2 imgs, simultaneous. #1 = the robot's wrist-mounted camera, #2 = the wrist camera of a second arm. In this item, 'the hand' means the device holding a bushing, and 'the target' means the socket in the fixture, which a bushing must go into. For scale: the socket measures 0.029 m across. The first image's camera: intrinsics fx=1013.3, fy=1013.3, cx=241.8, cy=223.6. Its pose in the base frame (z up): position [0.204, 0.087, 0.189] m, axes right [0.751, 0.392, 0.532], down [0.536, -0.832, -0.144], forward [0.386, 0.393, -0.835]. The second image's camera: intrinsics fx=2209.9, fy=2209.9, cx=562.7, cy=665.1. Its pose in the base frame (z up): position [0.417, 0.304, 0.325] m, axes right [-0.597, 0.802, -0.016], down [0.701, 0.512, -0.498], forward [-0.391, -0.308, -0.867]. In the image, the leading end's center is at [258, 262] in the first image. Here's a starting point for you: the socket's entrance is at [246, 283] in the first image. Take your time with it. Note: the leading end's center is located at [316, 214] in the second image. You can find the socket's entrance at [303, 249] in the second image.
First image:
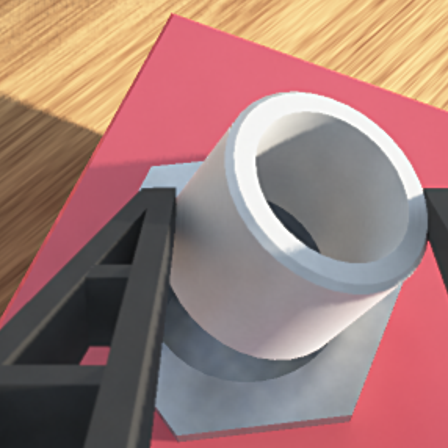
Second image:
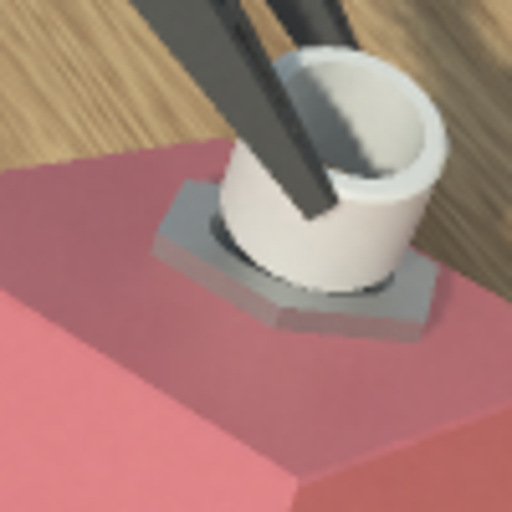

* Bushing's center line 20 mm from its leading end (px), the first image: [331, 188]
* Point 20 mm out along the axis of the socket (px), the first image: [247, 224]
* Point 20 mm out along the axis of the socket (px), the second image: [339, 126]
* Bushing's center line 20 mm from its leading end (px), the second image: [351, 123]
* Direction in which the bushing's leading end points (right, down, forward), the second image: [-0.34, 0.49, 0.81]
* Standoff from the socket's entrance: 6 mm
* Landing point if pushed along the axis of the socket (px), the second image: [304, 253]
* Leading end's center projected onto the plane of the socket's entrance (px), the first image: [257, 280]
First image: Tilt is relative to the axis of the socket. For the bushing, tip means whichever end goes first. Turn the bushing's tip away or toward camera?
away
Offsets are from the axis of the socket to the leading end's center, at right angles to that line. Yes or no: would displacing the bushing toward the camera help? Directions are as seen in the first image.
Yes
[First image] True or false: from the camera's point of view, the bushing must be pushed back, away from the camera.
False
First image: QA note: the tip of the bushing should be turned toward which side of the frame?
Right
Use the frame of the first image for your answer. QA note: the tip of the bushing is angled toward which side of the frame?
Left
